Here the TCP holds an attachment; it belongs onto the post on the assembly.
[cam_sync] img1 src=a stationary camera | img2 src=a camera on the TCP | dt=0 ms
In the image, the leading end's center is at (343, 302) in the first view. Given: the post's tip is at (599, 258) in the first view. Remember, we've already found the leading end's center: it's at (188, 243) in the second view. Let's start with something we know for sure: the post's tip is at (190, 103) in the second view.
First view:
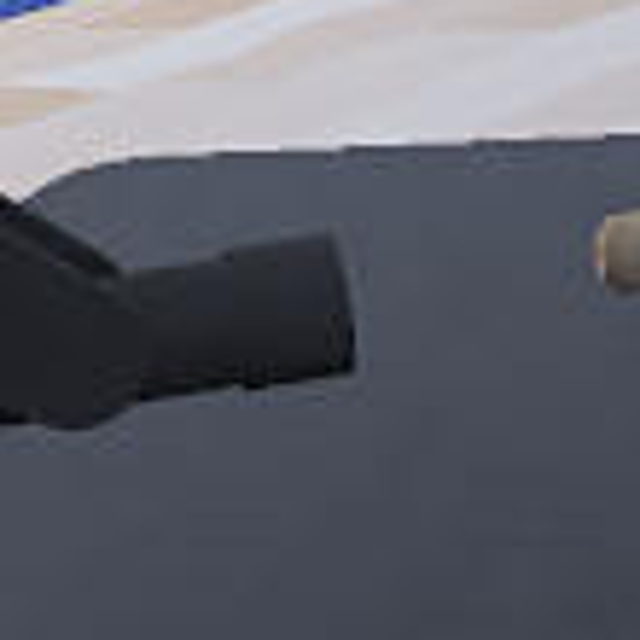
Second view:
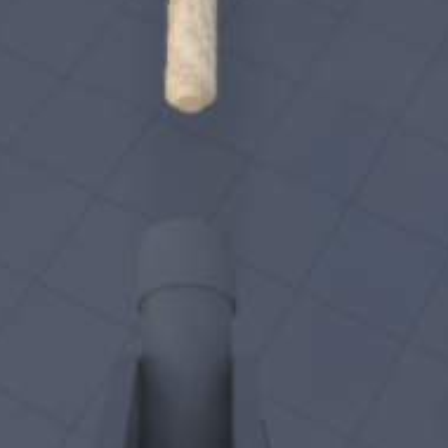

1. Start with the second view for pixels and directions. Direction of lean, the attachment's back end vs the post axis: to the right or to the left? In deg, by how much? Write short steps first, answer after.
Leading end at (188, 243)
30 mm back along its center line: (185, 411)
If it were straight, that would be at (185, 411)
The difference has a component of 0.0 px to the right
At about 6.56 px/mm, that's 0.0 / 6.56 = 0.0 mm
Its back end leans asin(0.0 / 30) = 0° that way
=> 0°

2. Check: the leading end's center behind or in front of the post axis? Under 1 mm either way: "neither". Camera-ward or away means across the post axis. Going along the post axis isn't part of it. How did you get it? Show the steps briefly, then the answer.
The second view: leading end at (188, 243), post at (190, 103)
The first view: leading end at (343, 302), post at (599, 258)
Let g be the gap along the axis, d the offset away from the second view's camera, and s the offset to the right in the second view
s ≈ 0.0 mm
In the second view it looks 22.9 mm out along the axis: 0.79 g + 0.62 d = 22.9
In the first view it looks 0.0 mm across the axis (down is positive): 0.96 d + 0.29 s = 0.0
Solving: g = 29.0 mm, d = 0.0 mm
=> neither
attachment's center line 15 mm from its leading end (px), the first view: (207, 325)
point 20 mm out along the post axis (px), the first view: (424, 288)
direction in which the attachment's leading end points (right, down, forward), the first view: [0.96, -0.16, 0.21]
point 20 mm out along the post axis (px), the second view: (188, 196)
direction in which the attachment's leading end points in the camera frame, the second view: [-0.01, -0.87, 0.49]
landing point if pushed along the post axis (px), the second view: (190, 103)
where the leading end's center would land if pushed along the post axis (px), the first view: (599, 258)

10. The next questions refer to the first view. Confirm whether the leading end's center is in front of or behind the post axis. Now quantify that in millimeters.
0.0 mm

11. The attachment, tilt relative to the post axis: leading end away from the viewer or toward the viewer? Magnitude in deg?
0°
